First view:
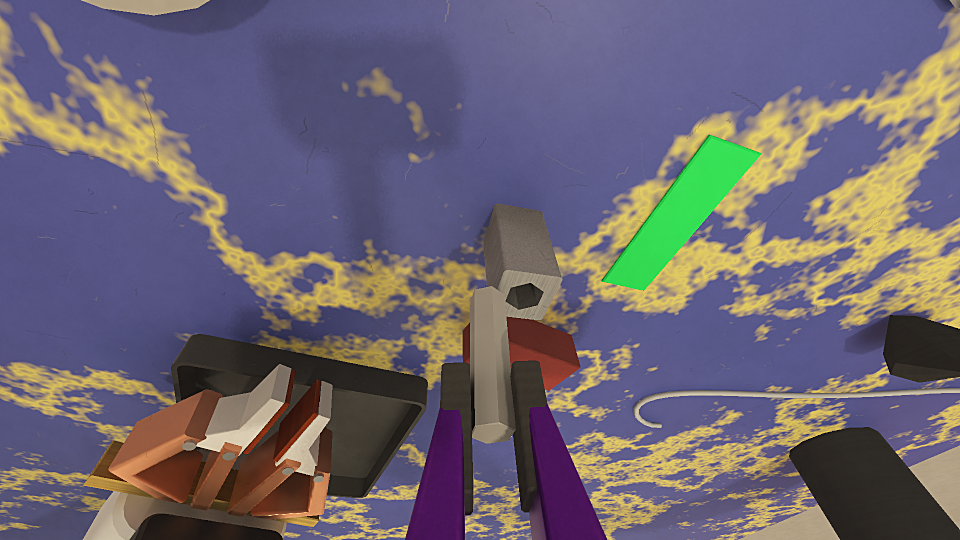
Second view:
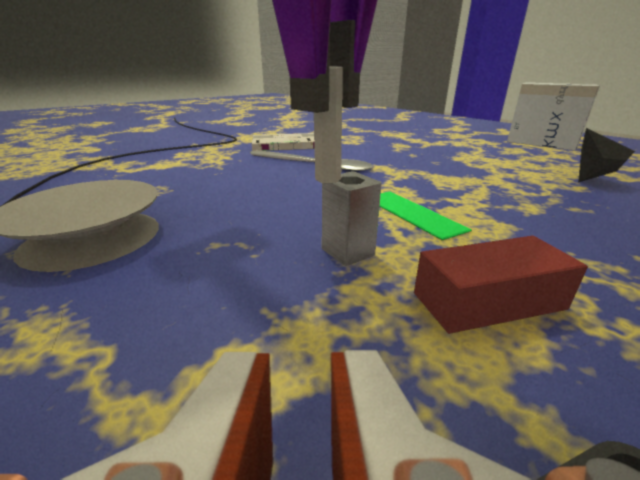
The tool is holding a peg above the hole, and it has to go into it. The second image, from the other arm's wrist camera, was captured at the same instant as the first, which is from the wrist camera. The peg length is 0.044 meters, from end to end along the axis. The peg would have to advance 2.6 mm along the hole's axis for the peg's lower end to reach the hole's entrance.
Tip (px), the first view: (487, 297)
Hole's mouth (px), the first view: (524, 296)
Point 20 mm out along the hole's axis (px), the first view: (533, 346)
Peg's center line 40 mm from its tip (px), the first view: (491, 418)
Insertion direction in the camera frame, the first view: [-0.05, -0.67, 0.74]
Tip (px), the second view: (328, 179)
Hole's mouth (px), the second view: (351, 180)
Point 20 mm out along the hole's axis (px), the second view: (353, 135)
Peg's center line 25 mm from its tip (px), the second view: (327, 119)
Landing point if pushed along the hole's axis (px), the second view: (328, 185)
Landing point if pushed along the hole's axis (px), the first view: (486, 291)

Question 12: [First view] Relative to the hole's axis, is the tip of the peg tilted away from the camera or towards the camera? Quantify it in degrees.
Towards, 0.1°

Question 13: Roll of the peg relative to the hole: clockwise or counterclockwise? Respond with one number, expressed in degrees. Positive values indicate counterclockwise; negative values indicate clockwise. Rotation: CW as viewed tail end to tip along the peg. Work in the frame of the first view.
-0.7

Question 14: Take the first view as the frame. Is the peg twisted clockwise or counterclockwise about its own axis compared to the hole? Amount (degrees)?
Clockwise, 0.7°

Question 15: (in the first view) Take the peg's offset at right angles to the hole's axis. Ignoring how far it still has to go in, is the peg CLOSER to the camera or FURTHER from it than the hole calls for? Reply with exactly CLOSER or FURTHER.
CLOSER

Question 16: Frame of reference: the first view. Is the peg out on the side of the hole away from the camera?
No

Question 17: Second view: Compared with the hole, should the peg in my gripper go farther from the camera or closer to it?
It should go farther from the camera.

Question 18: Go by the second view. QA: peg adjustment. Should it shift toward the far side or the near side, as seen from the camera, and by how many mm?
Far side, 8 mm

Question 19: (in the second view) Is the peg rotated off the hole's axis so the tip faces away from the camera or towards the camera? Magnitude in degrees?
Away, 1.6°

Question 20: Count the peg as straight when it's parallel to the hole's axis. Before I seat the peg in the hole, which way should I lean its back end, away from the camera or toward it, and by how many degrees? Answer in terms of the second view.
Away from the camera, by 1.6 degrees.
